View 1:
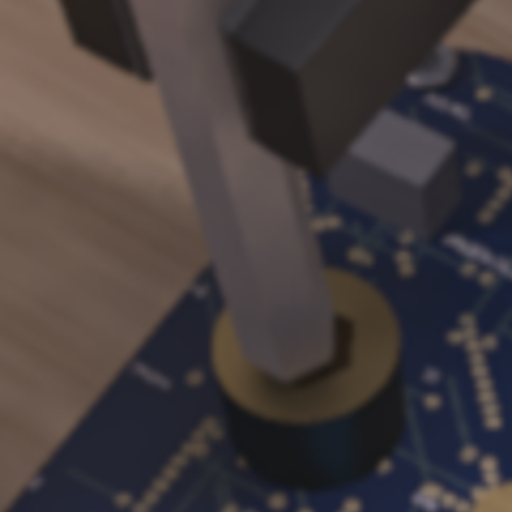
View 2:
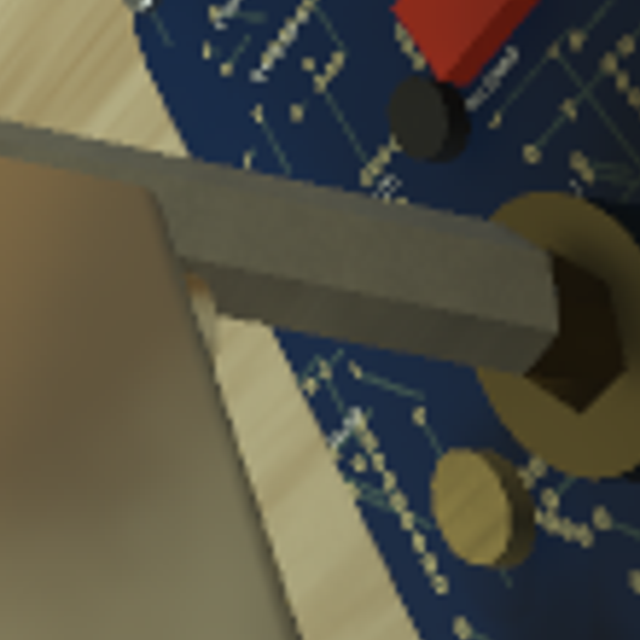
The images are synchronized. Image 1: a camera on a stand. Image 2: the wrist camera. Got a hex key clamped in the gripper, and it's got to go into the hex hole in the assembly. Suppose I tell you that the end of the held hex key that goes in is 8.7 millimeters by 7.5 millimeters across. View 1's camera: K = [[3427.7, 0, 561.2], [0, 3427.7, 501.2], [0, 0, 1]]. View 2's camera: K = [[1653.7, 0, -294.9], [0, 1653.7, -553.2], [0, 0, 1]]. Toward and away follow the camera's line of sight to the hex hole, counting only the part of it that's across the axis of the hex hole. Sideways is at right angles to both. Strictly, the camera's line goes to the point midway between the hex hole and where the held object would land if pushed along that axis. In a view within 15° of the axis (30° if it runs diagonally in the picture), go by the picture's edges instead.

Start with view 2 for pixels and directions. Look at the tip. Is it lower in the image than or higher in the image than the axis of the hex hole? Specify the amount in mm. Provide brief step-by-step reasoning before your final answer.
Tip at (521,299), hex hole at (563,329)
Gap along the axis ≈ 2.6 mm
Pushed straight in, it lands at (552,303)
Its miss has a component of 25.3 px up in the image
Scale that way ≈ 17.75 px/mm
Offset = 25.3 / 17.75 = 1.4 mm
=> higher, 1.4 mm
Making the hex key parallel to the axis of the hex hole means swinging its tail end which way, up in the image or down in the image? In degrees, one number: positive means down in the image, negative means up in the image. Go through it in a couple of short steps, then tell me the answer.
Tip at (521,299)
20 mm back along its center line: (232,241)
If it were straight, that would be at (267,270)
The difference has a component of 26.1 px up in the image
At about 18.27 px/mm, that's 26.1 / 18.27 = 1.4 mm
Its tail end leans asin(1.4 / 20) = 4° that way, so its tip points down in the image
=> 4
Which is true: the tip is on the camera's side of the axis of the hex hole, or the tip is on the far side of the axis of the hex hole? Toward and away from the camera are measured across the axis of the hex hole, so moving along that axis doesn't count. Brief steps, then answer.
View 2: tip at (521,299), hex hole at (563,329)
View 1: tip at (289,337), hex hole at (305,343)
Let g be the gap along the axis, d the offset away from view 2's camera, and s the offset downward in view 2
s ≈ -1.4 mm
In view 2 it looks 2.3 mm out along the axis: 0.67 g + 0.74 d + 0.01 s = 2.3
In view 1 it looks 0.7 mm out along the axis: 0.56 g - 0.81 d + 0.14 s = 0.7
Solving: g = 2.7 mm, d = 0.7 mm
=> far side
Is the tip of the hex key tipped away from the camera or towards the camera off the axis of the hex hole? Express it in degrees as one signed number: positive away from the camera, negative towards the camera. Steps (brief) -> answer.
Tip at (521,299)
20 mm back along its center line: (232,241)
If it were straight, that would be at (267,270)
The difference has a component of 38.2 px away from the camera
At about 11.16 px/mm, that's 38.2 / 11.16 = 3.4 mm
Its tail end leans asin(3.4 / 20) = 10° that way, so its tip points towards the camera
=> -10
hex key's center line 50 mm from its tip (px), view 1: (211,59)
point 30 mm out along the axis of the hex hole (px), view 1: (270,129)
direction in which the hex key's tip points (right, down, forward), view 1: [0.04, 0.35, 0.94]
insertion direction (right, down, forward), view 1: [0.03, 0.52, 0.85]
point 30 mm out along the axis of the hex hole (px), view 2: (173,286)
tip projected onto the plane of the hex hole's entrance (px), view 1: (292,354)
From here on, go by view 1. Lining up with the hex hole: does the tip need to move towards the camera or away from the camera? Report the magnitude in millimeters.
away, 0.9 mm
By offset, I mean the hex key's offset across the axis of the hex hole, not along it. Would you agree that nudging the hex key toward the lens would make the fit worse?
Yes
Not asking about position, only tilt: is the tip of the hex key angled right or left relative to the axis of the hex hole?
right
